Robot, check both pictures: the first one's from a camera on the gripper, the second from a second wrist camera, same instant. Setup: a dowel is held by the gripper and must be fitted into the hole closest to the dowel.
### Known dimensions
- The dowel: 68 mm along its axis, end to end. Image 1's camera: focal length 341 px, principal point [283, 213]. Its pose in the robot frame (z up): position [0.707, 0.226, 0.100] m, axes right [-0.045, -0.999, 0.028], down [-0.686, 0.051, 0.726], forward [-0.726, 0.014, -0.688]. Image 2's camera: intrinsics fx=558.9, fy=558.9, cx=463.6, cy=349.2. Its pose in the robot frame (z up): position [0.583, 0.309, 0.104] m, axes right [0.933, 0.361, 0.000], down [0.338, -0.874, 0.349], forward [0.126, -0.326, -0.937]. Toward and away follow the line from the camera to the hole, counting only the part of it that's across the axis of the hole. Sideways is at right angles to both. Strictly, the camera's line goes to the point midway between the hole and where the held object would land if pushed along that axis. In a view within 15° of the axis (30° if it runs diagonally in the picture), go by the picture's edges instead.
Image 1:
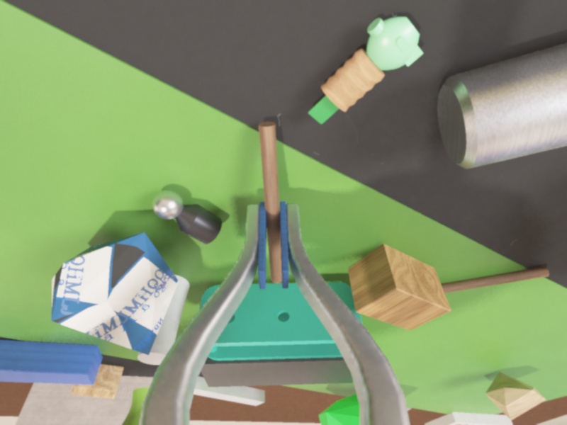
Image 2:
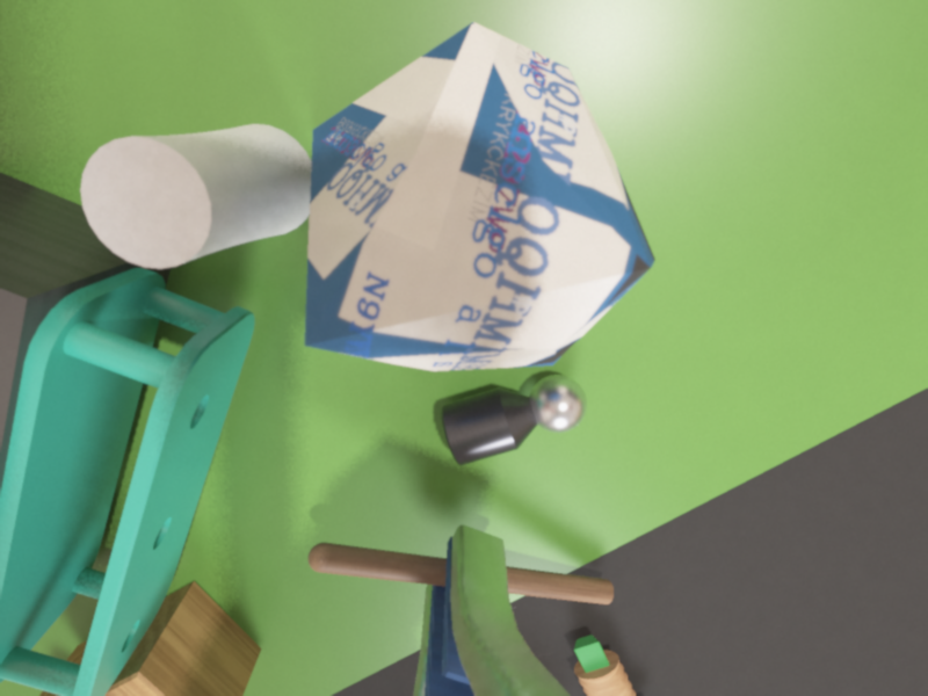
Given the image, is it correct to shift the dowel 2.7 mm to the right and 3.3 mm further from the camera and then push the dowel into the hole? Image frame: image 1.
Not yet. That move goes the wrong way. Tilt the dowel's back end 2° to the right and 14° nearer to the camera, pivoting on its tip. Move the dowel 2.7 mm to the right and 3.3 mm nearer to the camera. Then slide it straight in.
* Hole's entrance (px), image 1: [283, 316]
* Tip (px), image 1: [277, 281]
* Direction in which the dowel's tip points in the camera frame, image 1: [0.04, 0.84, 0.53]
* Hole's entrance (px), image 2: [162, 533]
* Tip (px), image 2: [308, 555]
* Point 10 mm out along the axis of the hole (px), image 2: [218, 552]
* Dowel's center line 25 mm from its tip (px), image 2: [432, 570]
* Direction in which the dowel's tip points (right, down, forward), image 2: [-0.90, -0.25, -0.36]
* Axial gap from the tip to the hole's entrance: 25.0 mm
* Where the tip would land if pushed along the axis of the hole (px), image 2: [175, 509]
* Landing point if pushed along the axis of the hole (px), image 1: [277, 309]

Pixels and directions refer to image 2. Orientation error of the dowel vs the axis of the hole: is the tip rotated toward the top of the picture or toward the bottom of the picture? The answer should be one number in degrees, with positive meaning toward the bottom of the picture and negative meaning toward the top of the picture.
+11

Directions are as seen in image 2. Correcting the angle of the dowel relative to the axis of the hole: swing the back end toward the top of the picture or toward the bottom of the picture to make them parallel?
Down
